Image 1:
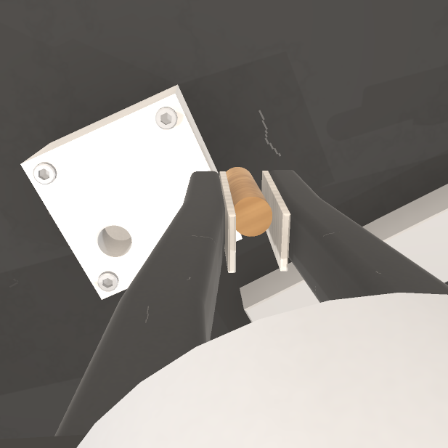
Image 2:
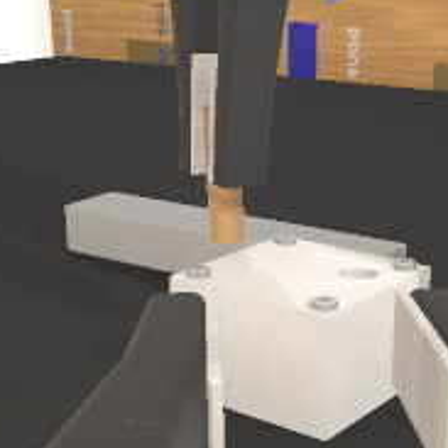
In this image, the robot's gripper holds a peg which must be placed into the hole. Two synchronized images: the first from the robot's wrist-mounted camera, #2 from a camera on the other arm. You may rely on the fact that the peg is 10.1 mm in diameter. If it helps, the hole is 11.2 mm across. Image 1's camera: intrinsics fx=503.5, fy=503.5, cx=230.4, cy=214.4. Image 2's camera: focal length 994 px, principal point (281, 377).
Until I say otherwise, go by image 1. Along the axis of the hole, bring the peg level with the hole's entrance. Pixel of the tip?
(236, 181)

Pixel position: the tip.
(237, 182)

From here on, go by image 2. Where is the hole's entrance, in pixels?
(358, 272)

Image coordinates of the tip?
(227, 238)

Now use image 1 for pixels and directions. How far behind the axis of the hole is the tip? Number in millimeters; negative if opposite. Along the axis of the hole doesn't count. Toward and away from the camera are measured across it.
-24.5

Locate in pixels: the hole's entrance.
(114, 242)

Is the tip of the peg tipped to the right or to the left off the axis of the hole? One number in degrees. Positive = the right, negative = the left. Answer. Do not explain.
0

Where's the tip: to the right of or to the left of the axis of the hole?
right

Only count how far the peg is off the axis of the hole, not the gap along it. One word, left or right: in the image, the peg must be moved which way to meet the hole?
left

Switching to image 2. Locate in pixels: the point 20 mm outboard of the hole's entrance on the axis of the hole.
(361, 201)

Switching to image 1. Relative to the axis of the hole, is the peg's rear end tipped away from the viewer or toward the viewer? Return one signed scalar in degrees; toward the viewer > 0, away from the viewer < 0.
3

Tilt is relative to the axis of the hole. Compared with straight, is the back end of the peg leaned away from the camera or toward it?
Toward the camera

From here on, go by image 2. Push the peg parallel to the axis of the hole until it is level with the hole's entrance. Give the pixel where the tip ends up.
(227, 245)

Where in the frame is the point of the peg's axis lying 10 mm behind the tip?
(225, 206)

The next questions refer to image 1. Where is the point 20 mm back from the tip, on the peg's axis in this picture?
(243, 197)

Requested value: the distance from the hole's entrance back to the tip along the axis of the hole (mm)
2.0

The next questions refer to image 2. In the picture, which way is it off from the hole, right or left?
left

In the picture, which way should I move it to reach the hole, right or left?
right

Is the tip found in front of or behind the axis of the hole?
behind
